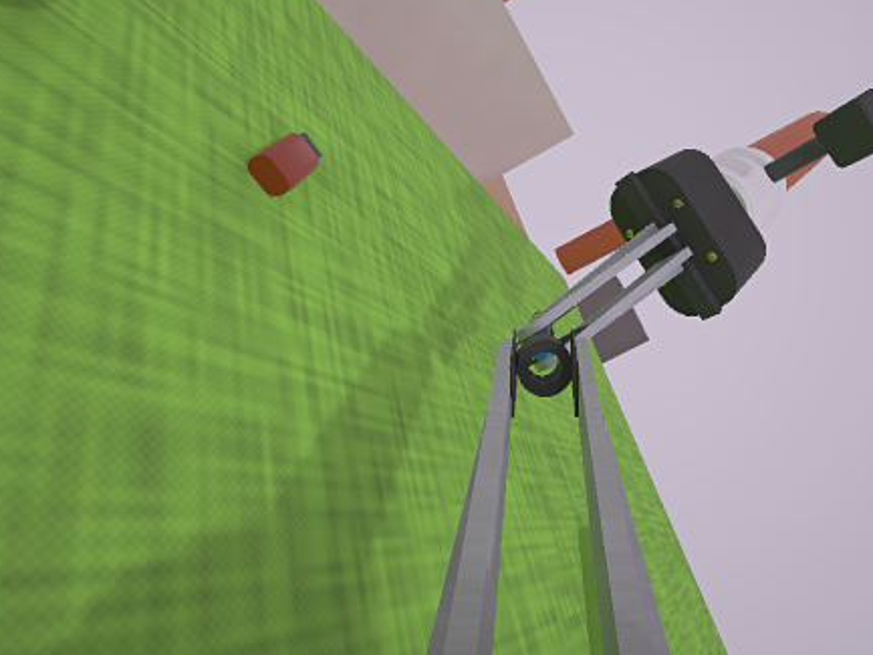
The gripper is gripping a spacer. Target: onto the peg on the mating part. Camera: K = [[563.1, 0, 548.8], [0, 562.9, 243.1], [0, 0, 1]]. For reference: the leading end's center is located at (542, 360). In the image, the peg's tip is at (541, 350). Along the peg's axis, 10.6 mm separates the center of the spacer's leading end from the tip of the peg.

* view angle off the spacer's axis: 11.2°
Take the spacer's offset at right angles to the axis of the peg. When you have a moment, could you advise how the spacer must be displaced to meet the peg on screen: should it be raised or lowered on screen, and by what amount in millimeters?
Raised, 2 mm
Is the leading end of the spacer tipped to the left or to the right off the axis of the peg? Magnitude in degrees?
left, 4.3°
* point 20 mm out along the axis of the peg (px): (541, 360)
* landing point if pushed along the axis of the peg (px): (542, 355)
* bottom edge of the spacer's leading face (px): (542, 387)
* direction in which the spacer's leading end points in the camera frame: [-0.09, 0.02, 1.00]
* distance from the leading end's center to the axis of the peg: 2 mm
